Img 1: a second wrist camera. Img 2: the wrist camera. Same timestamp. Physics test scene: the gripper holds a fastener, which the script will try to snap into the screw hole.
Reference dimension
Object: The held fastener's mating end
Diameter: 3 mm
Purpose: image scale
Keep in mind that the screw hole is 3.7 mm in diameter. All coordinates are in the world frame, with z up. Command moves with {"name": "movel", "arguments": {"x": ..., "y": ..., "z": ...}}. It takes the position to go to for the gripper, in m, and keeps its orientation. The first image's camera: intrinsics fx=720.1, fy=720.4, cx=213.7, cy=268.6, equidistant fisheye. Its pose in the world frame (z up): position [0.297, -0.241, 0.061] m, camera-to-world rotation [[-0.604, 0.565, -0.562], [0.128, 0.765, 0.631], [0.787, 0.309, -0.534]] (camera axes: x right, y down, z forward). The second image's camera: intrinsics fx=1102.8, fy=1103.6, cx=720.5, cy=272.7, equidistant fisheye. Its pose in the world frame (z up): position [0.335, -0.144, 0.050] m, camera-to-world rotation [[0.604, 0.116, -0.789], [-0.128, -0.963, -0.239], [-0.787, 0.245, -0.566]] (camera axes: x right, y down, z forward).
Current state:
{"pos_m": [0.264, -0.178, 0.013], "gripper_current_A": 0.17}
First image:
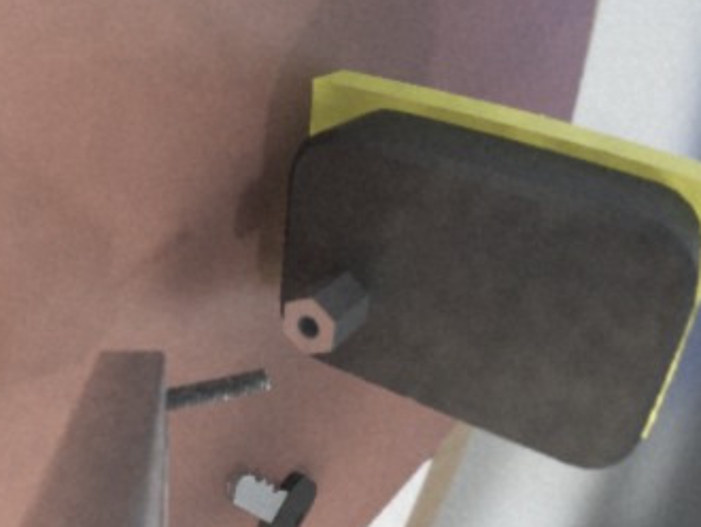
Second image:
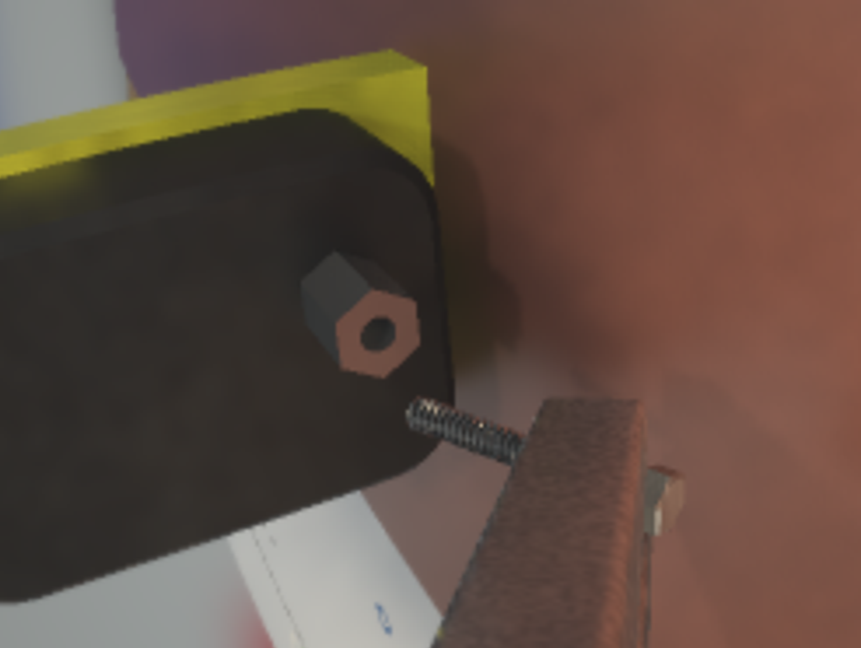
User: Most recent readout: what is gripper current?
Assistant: 0.17 A
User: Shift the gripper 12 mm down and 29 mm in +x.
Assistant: {"name": "movel", "arguments": {"x": 0.293, "y": -0.178, "z": 0.001}}
